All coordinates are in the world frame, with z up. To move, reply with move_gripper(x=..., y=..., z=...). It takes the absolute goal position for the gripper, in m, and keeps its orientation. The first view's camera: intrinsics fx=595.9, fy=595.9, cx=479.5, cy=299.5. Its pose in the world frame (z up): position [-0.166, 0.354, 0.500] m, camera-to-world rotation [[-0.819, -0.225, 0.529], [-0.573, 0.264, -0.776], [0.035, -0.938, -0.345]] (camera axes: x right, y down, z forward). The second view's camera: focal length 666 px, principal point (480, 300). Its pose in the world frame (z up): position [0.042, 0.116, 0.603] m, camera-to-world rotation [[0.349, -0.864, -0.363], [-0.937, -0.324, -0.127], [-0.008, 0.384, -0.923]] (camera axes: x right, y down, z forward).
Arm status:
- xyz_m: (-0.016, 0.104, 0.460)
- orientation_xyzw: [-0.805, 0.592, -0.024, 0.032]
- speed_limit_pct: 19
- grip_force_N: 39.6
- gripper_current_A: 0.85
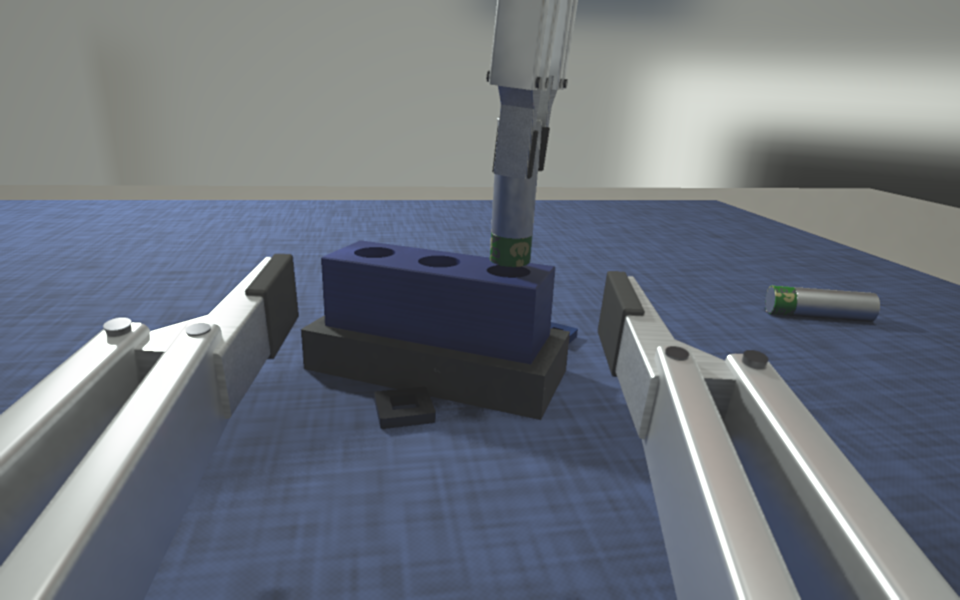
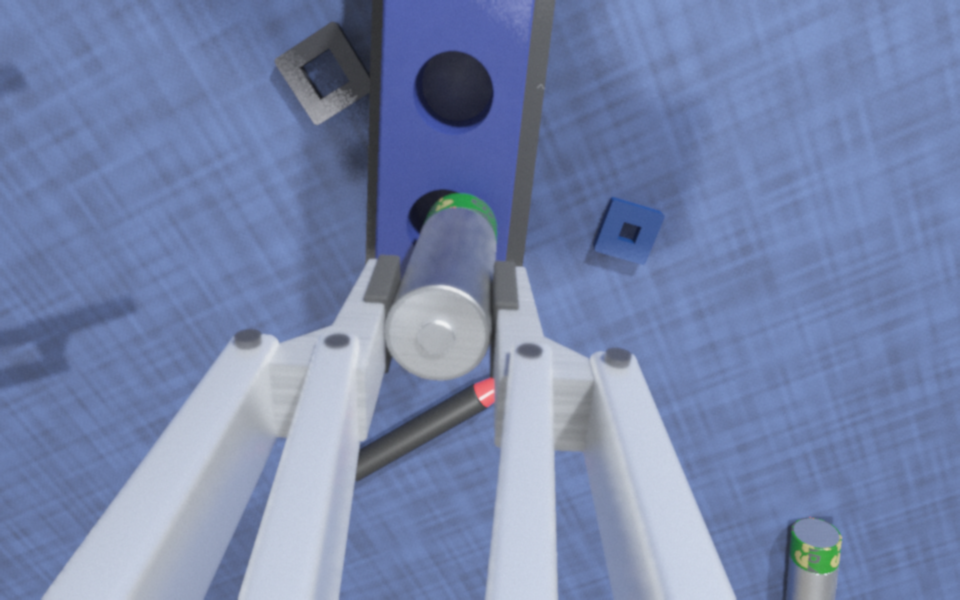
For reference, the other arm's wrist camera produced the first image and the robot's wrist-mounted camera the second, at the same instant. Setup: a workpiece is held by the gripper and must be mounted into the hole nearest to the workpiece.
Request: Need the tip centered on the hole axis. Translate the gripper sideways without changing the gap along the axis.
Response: move_gripper(x=-0.018, y=0.109, z=0.460)
